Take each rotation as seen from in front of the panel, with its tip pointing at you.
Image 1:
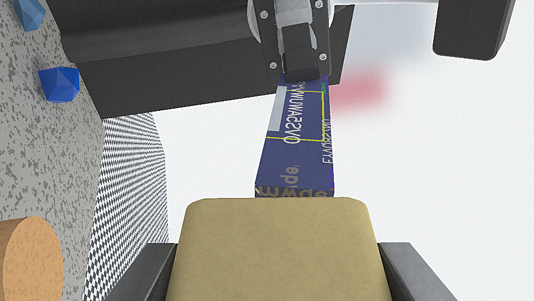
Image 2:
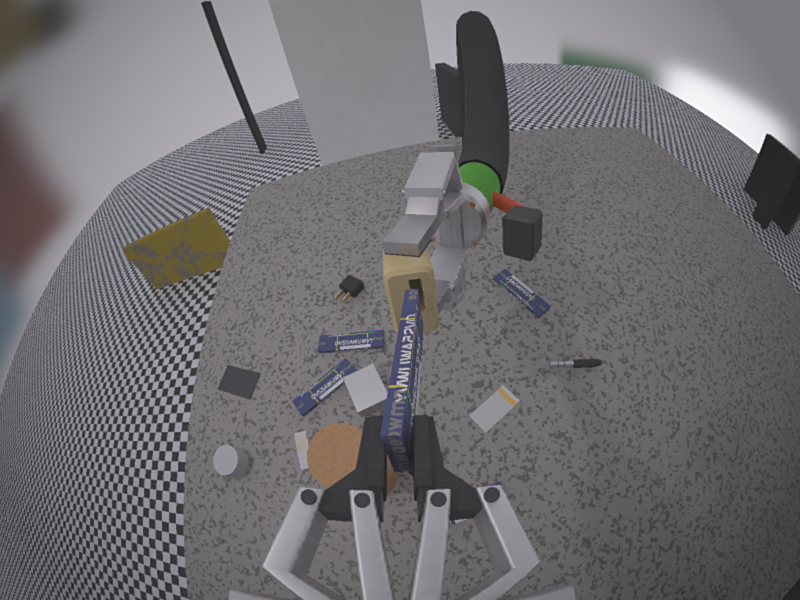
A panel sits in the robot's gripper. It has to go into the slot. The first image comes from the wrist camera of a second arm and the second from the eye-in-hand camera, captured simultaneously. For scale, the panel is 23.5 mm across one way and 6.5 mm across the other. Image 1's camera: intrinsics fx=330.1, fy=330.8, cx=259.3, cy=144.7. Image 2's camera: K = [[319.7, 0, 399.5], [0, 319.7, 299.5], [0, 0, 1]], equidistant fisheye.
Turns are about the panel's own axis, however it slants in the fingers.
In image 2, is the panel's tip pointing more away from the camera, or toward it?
Away
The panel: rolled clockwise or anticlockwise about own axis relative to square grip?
Clockwise
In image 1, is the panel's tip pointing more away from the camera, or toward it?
Toward
